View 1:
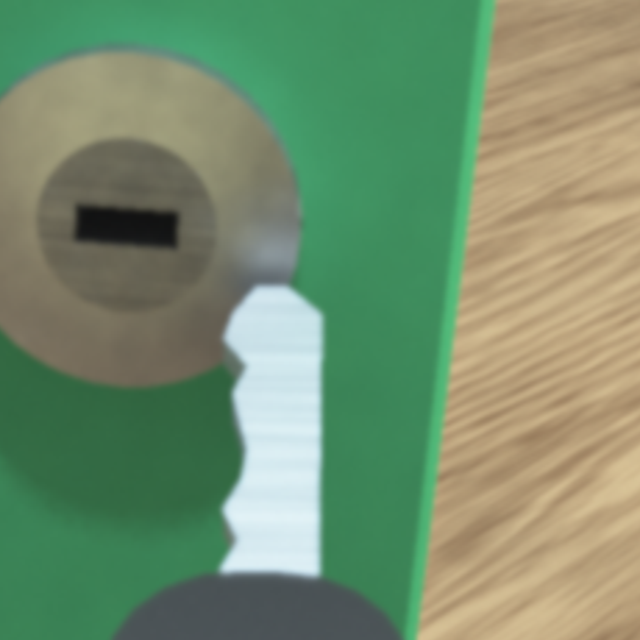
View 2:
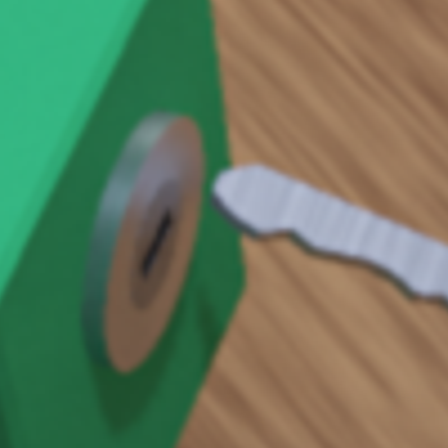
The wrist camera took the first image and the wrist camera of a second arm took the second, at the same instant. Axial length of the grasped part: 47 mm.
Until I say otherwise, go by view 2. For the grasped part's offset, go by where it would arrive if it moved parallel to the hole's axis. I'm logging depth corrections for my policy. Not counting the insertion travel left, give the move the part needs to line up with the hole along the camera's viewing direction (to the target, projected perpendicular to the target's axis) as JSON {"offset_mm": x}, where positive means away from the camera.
{"offset_mm": -9}
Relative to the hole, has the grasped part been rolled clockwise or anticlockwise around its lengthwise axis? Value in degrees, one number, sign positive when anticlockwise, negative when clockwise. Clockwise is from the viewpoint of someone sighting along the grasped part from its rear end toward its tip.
3
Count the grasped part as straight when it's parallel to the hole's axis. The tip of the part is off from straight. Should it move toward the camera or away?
away
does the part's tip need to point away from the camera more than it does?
yes
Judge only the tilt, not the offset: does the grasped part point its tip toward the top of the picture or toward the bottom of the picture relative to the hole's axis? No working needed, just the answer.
up
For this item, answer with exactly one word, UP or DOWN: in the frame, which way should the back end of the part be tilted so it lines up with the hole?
UP
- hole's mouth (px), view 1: (126, 226)
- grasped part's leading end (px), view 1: (272, 299)
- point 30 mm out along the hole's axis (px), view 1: (78, 396)
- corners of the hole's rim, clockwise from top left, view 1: (74, 203), (179, 210), (177, 249), (74, 242)
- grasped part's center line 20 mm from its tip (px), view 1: (264, 498)
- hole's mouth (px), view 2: (156, 244)
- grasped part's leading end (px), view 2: (214, 187)
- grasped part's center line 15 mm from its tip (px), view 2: (354, 247)
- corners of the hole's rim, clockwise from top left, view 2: (168, 205), (171, 223), (143, 284), (140, 266)
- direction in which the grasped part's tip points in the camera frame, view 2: [-0.91, -0.39, -0.13]
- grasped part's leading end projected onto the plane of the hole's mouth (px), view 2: (199, 183)
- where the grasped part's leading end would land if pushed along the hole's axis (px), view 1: (272, 291)
